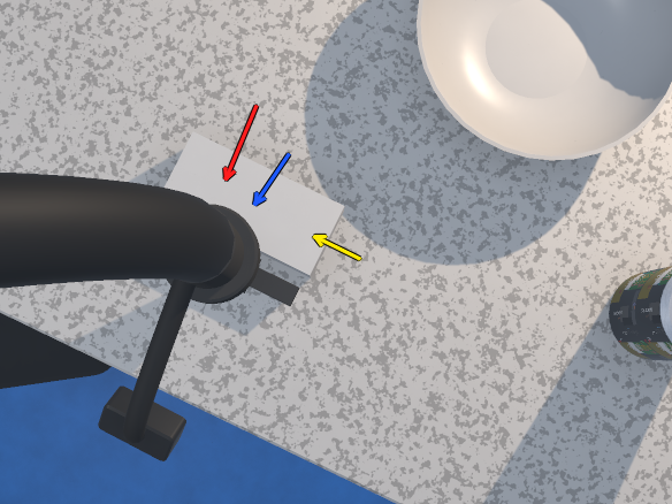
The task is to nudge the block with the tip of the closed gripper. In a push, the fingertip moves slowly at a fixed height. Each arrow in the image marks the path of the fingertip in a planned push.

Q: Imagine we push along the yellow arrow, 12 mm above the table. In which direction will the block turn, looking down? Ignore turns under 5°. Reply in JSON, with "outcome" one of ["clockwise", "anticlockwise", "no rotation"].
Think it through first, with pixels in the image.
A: The push goes from [359, 258] to [315, 236].
In the image, it goes mostly left.
The center of mass is at [252, 205].
The push's line passes through the center of mass.
Pushing left, through the center of mass, slides it with almost no turn.
Answer: {"outcome": "no rotation"}
